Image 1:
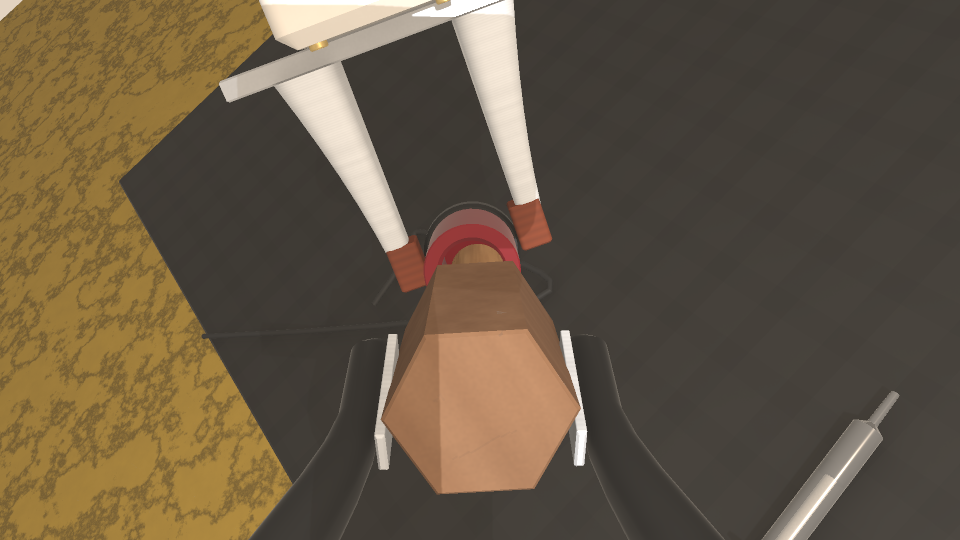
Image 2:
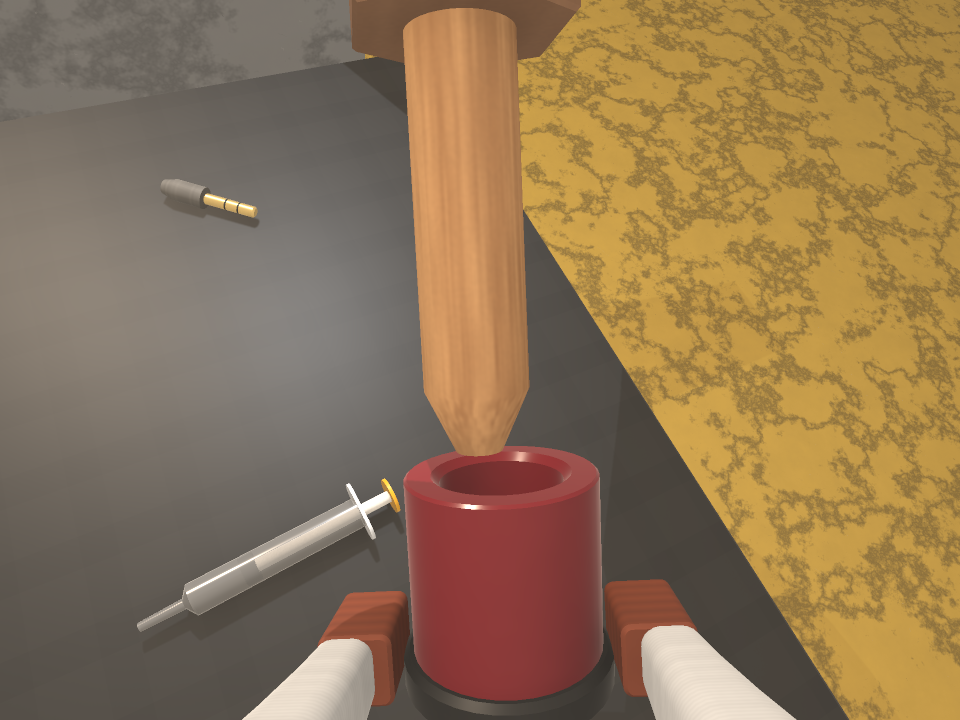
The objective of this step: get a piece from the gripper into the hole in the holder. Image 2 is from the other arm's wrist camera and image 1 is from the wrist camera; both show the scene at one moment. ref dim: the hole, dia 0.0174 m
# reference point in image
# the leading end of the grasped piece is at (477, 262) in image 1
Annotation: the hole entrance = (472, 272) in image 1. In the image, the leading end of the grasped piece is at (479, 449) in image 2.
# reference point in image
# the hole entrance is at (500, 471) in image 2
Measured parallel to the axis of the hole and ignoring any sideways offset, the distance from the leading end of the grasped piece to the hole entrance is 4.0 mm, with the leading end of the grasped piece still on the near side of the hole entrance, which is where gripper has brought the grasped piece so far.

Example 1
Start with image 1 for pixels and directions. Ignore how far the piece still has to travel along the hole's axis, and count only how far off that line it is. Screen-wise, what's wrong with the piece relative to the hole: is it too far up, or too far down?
It's too far up on the screen.
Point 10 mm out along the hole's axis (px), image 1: (472, 281)
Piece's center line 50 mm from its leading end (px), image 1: (478, 319)
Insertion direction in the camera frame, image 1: [-0.01, -0.26, 0.97]
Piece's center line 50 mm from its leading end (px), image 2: (460, 57)
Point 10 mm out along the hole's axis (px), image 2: (497, 400)
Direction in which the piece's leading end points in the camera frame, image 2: [0.05, 0.99, 0.13]
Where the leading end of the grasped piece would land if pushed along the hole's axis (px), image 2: (481, 478)
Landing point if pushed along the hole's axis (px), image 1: (477, 258)
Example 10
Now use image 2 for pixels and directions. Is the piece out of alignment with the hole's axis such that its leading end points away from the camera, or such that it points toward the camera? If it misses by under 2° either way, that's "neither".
neither
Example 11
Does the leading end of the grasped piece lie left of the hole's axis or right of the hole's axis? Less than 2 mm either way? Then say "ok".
Left
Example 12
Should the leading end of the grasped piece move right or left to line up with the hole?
Right
